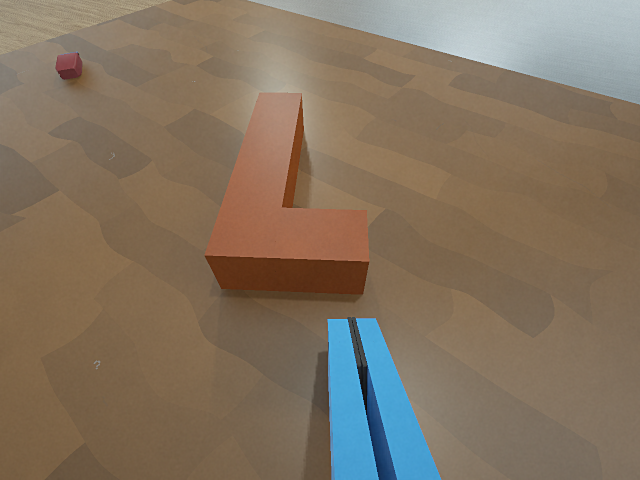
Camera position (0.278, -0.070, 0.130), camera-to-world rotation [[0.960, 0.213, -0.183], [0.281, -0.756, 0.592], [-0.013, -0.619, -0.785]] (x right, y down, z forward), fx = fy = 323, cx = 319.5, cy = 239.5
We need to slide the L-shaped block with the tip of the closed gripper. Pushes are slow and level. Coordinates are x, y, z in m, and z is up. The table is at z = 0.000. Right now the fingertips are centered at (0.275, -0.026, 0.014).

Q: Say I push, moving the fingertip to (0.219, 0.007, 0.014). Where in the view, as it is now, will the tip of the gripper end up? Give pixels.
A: (247, 241)

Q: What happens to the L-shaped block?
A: It slides, and turns clockwise by about 10° (seen from above).

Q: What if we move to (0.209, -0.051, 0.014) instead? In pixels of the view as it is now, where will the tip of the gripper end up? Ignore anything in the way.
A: (154, 358)

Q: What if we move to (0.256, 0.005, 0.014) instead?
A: (323, 262)
